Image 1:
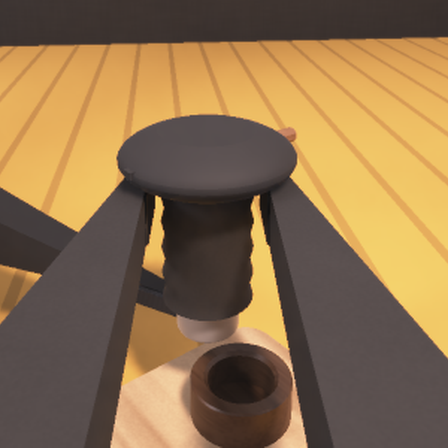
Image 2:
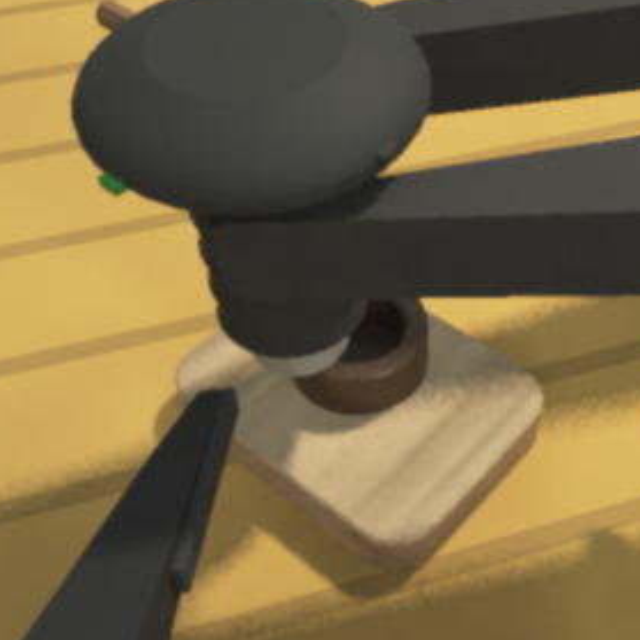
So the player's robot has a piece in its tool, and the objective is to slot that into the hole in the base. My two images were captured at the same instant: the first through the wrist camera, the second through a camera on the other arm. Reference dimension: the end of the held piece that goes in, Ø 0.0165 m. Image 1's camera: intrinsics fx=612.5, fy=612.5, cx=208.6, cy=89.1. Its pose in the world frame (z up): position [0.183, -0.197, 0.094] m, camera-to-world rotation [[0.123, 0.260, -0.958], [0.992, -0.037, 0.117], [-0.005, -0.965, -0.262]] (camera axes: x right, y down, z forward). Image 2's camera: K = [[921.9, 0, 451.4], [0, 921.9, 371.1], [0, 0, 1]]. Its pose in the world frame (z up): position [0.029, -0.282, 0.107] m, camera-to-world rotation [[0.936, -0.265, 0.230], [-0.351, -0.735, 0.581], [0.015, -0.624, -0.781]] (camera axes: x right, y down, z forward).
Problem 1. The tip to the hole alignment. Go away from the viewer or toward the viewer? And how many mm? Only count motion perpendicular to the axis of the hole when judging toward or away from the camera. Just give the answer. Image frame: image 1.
Toward, 10.3 mm

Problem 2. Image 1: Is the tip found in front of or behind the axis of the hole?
Behind

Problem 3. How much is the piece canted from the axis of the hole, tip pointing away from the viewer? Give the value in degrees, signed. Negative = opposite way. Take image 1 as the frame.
0
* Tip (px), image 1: (208, 323)
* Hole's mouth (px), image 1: (241, 375)
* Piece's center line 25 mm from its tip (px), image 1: (207, 239)
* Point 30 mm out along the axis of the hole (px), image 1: (242, 270)
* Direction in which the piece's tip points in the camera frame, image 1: [0.00, 0.96, 0.26]
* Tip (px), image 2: (298, 339)
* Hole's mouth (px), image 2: (355, 322)
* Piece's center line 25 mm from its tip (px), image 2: (279, 226)
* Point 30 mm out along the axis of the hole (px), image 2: (343, 193)
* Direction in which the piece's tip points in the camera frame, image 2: [-0.02, 0.62, 0.78]
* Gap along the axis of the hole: 7.6 mm
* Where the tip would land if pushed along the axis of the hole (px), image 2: (304, 368)
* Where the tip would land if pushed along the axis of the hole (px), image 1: (208, 348)

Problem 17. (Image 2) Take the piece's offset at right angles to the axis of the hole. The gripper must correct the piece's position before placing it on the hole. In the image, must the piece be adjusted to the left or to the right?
To the right
